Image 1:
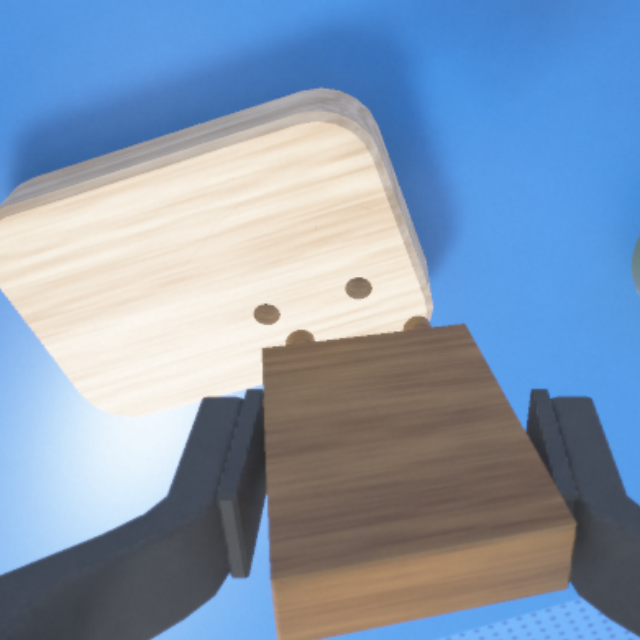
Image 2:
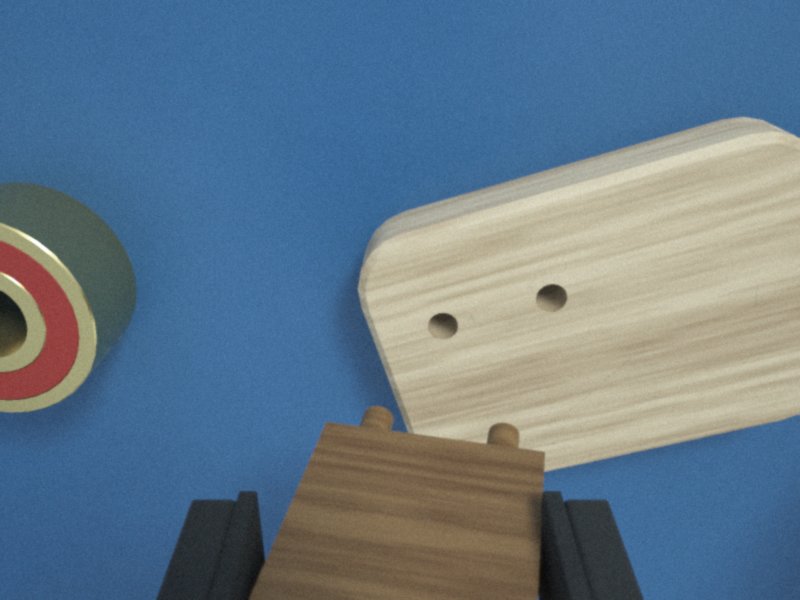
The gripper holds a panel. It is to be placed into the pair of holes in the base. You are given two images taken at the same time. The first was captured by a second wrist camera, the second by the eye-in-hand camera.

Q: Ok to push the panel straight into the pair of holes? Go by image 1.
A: No. Tilt the panel's tail end 9° left and 8° away from the camera, pivoting on its tip. Roll it 18° counterclockwise, as seen from its tail end. Move the panel 9.4 mm left and 10.6 mm away from the camera. Then slide it straight in.
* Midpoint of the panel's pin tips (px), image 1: (359, 333)
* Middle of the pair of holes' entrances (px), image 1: (312, 301)
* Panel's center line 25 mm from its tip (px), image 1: (385, 427)
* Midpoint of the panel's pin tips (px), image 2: (440, 423)
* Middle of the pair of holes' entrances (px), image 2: (496, 312)
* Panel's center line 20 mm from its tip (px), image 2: (418, 517)
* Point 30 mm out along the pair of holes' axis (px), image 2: (512, 401)
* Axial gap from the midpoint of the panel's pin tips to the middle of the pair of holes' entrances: 22.3 mm
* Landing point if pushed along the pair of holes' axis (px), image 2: (439, 356)
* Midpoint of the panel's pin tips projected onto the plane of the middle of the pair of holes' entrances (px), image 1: (359, 262)
